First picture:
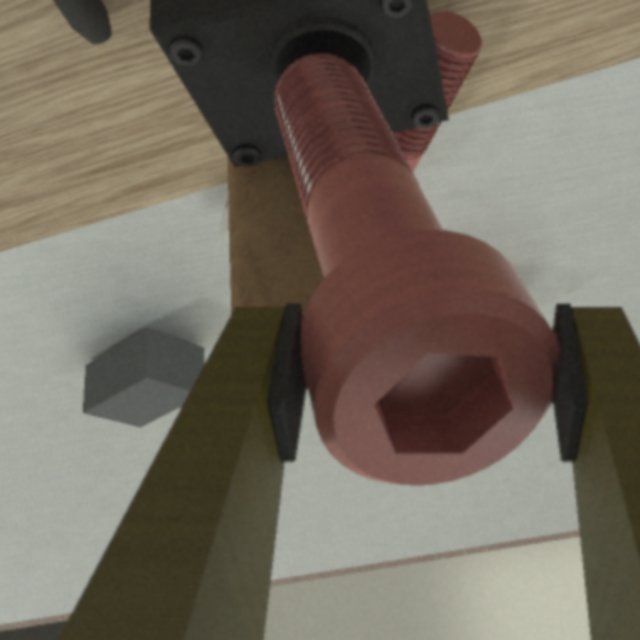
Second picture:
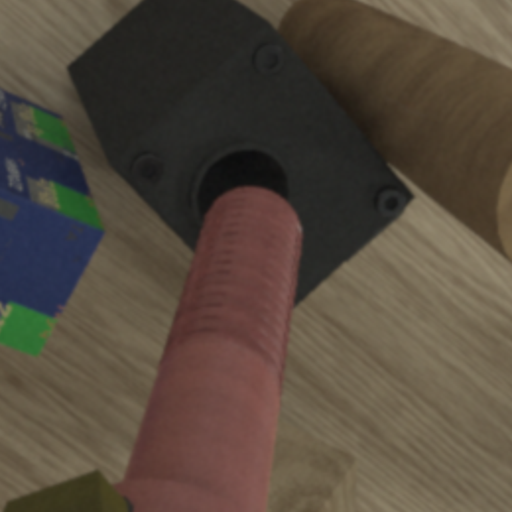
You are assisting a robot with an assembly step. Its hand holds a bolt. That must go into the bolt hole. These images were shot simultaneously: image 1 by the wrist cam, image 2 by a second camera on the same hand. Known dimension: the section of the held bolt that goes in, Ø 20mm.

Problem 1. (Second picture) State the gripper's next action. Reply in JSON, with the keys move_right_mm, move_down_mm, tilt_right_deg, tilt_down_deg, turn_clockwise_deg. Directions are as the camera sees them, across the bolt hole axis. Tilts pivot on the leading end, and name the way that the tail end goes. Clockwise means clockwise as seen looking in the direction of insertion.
{"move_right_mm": 1.4, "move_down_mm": -2.3, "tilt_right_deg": 25, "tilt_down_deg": -5, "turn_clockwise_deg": 0}
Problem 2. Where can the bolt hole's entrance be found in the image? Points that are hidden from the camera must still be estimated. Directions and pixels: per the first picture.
[323, 67]
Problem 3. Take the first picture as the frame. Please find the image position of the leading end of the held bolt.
[320, 99]
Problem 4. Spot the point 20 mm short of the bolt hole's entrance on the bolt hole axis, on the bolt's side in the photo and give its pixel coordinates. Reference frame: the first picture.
[330, 137]
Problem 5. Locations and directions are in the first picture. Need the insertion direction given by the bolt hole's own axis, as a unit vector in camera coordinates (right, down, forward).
[-0.13, -0.89, 0.44]
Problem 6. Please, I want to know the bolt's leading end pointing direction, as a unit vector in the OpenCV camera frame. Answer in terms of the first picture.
[-0.26, -0.61, 0.75]
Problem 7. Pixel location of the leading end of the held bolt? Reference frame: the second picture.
[253, 228]
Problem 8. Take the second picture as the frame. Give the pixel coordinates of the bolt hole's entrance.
[243, 195]
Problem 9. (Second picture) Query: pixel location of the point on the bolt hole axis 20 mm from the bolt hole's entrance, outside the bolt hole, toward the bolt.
[274, 236]
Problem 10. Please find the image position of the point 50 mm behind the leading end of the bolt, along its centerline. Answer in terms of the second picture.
[216, 396]
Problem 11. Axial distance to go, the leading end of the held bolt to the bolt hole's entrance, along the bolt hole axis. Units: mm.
11.4 mm
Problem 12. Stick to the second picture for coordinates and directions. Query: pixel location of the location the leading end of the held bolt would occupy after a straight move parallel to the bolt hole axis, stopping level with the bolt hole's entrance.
[237, 205]
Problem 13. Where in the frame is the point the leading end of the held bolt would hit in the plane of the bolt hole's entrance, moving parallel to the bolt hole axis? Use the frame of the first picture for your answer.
[316, 60]
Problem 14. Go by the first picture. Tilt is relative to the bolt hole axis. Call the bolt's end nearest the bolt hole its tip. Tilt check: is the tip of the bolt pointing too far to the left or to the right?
left
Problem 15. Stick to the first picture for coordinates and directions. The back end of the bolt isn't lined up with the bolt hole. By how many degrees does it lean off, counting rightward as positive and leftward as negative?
+7°
